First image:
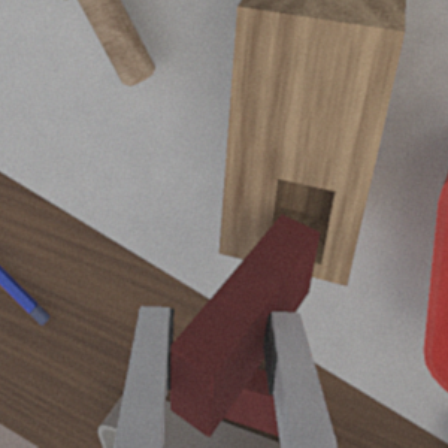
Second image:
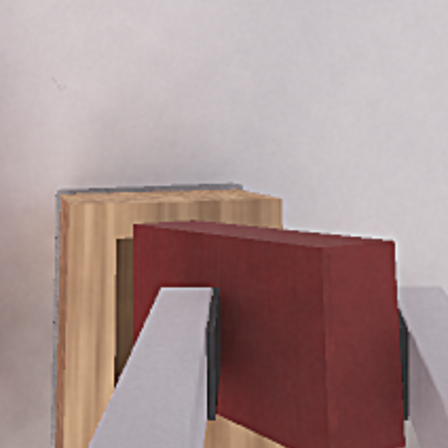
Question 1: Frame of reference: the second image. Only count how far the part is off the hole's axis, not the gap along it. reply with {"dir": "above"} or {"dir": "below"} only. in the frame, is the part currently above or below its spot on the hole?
{"dir": "above"}
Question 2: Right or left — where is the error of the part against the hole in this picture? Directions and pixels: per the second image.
Left
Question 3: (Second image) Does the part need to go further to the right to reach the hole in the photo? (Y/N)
Y
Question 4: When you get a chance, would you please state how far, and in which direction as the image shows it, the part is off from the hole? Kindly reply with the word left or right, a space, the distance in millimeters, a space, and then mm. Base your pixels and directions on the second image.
left 0.8 mm
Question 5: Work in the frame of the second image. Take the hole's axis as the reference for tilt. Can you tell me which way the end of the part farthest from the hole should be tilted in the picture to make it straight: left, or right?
Left
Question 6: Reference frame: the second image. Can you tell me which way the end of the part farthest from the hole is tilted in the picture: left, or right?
Right
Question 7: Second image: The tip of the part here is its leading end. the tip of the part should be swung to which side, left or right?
right
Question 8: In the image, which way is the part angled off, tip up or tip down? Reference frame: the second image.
Tip down
